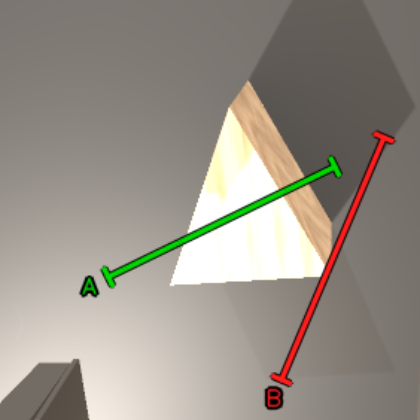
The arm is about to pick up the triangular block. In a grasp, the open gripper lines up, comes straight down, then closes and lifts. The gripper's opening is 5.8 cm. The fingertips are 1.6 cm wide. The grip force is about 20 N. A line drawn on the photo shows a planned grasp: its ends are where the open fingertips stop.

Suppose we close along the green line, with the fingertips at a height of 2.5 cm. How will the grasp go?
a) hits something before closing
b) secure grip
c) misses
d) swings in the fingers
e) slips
b
